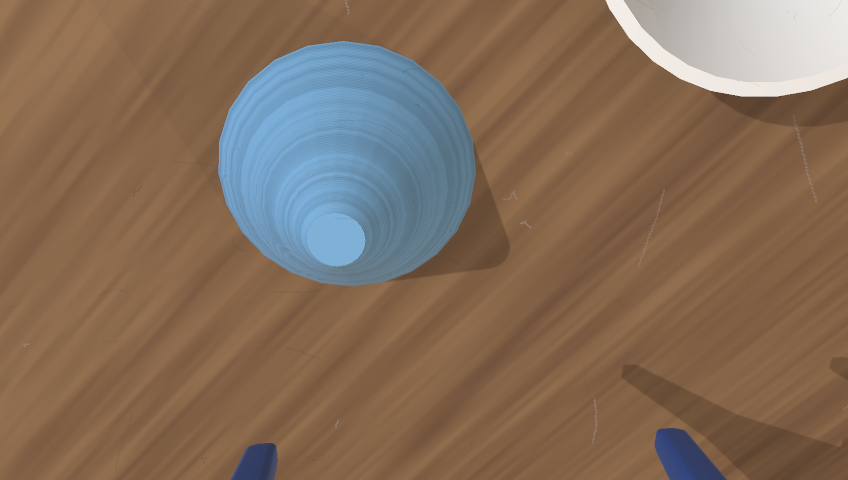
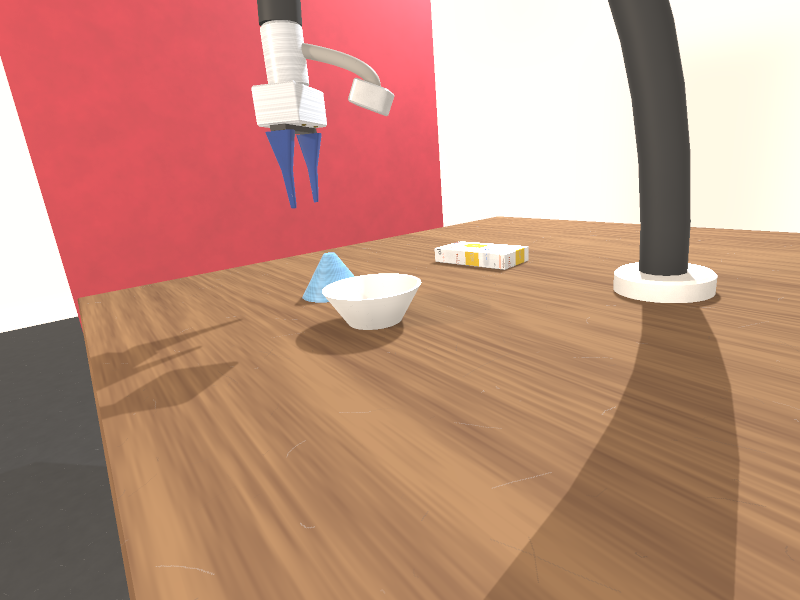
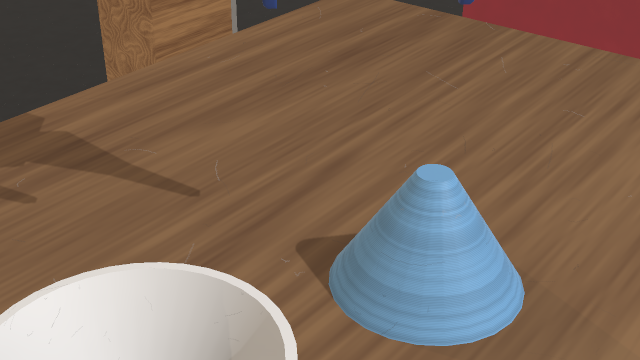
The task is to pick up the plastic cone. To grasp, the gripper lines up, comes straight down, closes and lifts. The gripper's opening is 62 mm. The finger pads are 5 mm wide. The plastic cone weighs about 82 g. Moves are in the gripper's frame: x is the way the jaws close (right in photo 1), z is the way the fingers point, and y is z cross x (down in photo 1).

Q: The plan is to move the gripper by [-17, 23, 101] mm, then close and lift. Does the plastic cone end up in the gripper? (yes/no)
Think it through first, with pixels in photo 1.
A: Open fingertips: [279, 286] and [480, 280]
Their height above the table: 8 mm
Way in: clear.
The fingers overlap it by 4 mm from their tips.
They only catch its edge, so the first finger pushes it aside.
Answer: no

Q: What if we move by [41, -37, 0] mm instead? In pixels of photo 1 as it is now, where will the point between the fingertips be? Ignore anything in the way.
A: [756, 234]
